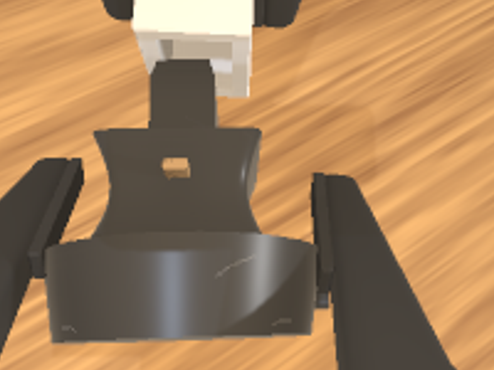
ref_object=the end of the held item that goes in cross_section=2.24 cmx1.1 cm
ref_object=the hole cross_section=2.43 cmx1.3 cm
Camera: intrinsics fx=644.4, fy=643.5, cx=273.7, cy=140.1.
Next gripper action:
Swing the held item's tail end 3° left and 2° away from the camera, pivoting on its tip. Shift the held item 1.8 mm right and 2.6 mm toward the camera. Then guide it straight in.
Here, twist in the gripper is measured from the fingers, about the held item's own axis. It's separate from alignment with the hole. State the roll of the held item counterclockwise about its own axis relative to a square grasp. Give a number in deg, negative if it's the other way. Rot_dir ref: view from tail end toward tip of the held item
0
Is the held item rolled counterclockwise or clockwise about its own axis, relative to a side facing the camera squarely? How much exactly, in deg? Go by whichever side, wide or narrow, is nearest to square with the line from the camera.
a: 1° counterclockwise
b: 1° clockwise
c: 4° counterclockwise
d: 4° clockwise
c
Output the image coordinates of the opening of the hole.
(197, 68)
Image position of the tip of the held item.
(187, 80)
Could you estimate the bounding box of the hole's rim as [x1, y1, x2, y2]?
[155, 38, 232, 92]
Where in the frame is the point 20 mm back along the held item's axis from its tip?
(186, 182)
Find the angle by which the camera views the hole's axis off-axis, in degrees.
68
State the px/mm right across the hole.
5.4
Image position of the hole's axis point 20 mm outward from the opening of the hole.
(191, 171)
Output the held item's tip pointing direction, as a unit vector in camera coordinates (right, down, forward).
[-0.03, -0.95, 0.30]
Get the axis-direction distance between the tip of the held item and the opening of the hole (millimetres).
1.6
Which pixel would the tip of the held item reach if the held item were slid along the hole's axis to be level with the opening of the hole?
(187, 72)
